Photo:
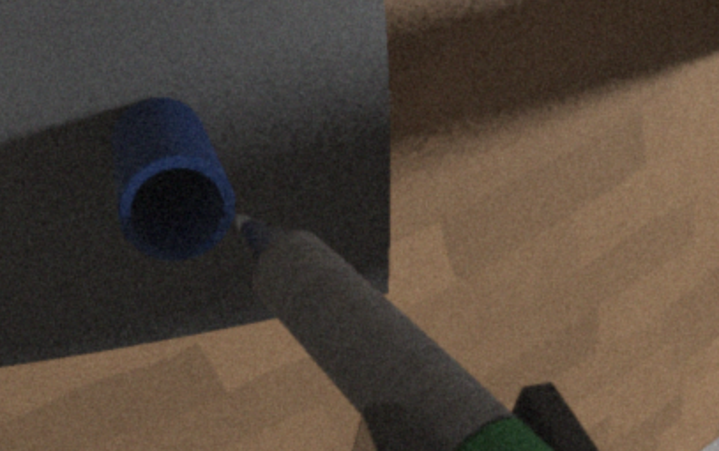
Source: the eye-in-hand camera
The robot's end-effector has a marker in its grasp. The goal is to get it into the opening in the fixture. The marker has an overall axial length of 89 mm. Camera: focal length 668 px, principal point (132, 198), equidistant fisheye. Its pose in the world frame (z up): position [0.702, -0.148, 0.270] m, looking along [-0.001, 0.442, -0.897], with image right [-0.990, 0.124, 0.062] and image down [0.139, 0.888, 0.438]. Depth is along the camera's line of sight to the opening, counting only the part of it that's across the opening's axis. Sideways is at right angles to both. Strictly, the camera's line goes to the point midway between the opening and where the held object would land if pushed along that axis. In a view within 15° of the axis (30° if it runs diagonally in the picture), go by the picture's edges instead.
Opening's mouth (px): (177, 211)
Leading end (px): (238, 217)
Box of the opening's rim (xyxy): [130, 167, 223, 251]
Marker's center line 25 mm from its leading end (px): (292, 271)
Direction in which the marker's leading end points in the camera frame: [-0.30, -0.41, 0.86]
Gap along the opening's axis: 3.1 mm
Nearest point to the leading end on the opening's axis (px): (179, 217)
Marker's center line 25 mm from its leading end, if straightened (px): (263, 276)
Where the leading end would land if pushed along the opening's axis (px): (235, 210)

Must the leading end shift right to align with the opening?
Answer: No

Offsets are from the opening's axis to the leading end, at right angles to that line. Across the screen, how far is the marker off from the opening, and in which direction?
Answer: 12.5 mm to the right

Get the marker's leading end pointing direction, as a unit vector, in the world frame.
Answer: [0.24, -0.02, -0.97]

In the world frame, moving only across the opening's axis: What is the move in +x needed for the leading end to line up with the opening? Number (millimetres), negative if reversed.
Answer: 13.3

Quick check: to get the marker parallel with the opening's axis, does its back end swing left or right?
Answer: Left

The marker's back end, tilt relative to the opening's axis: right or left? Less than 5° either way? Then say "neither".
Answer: Right

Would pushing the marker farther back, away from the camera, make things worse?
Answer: Yes

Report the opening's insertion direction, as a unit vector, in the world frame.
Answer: [0.00, 0.00, -1.00]

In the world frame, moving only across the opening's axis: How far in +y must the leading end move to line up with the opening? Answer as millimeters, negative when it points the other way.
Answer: -2.1

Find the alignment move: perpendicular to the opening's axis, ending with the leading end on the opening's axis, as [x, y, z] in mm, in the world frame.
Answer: [13.3, -2.1, 0.0]
